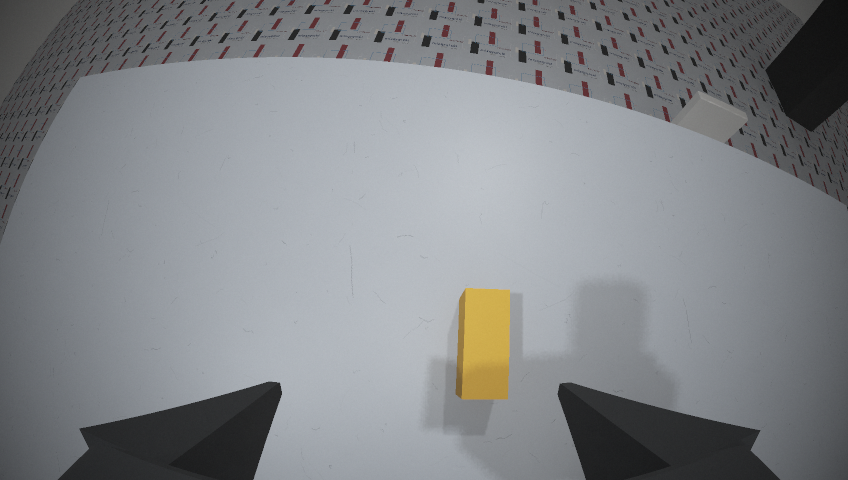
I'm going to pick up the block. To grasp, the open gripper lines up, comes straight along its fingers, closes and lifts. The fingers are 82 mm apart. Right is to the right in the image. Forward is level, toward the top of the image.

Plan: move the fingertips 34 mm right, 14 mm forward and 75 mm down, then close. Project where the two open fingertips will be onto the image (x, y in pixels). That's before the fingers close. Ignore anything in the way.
[406, 353] and [565, 348]

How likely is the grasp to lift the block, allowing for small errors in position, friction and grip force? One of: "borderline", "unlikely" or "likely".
likely

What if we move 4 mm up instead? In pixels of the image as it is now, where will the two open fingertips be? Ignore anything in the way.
[276, 388] and [564, 389]

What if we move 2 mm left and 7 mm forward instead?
[275, 365] and [551, 367]

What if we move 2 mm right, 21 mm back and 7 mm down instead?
[293, 452] and [556, 451]

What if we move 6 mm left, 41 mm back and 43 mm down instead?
[306, 474] and [506, 478]

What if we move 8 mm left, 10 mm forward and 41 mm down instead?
[299, 357] and [501, 360]

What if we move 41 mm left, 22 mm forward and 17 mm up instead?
[149, 296] and [421, 311]
